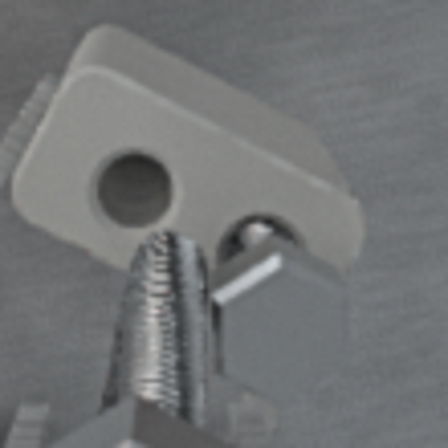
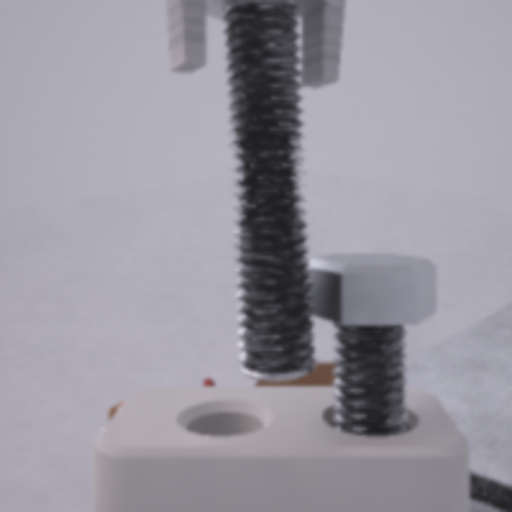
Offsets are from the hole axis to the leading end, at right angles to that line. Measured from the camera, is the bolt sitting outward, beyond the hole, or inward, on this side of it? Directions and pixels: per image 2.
Inward
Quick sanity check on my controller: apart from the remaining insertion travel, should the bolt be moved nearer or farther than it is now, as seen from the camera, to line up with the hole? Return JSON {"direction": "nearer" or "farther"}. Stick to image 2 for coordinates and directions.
{"direction": "farther"}
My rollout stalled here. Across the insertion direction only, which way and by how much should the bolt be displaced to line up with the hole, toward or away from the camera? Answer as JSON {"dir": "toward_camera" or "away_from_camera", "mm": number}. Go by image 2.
{"dir": "away_from_camera", "mm": 7}
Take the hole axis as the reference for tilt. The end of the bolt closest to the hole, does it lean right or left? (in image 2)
It leans right.
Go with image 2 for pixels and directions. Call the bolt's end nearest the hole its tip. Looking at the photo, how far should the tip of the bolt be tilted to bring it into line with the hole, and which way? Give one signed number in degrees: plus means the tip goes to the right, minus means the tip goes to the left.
-3°
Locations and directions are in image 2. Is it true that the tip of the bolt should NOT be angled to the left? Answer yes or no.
no
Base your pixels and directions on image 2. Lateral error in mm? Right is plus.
11 mm
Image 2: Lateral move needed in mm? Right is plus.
-11 mm
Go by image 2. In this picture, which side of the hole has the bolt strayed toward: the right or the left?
It has strayed toward the right.
